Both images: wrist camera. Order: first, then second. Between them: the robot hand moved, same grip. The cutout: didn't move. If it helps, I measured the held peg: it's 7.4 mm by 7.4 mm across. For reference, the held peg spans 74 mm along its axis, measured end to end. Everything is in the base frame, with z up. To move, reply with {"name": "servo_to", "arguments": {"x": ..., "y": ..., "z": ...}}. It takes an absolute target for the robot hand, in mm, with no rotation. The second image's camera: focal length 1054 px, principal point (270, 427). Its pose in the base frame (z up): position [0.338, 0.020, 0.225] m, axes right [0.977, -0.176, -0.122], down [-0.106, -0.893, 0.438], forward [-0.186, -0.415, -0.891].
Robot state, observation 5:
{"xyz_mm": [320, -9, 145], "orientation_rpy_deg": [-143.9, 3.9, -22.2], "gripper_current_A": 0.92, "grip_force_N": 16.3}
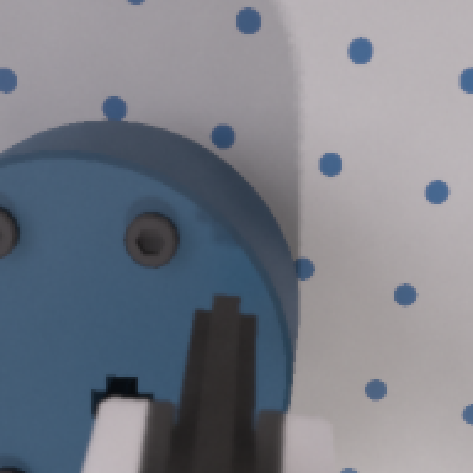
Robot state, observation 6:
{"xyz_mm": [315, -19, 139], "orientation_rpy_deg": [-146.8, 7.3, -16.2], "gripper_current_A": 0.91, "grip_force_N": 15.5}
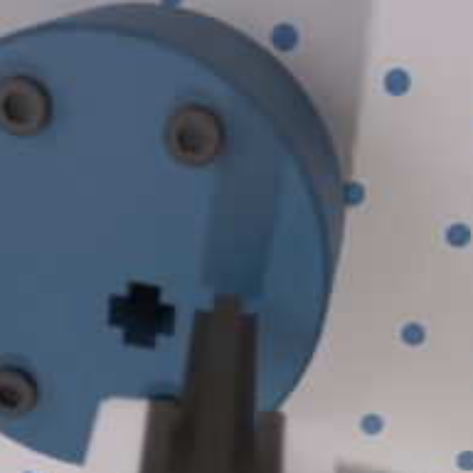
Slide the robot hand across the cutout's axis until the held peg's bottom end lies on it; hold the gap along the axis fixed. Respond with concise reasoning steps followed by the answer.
Now at [315, -19, 139]
Move by [-11, 1, 0]
x: 315 - 11 = 304
y: -19 + 1 = -18
z: 139 + 0 = 139
Answer: {"name": "servo_to", "arguments": {"x": 304, "y": -18, "z": 139}}

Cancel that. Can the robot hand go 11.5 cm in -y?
{"name": "servo_to", "arguments": {"x": 315, "y": -134, "z": 139}}

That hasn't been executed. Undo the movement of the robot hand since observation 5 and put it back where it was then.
{"name": "servo_to", "arguments": {"x": 320, "y": -9, "z": 145}}
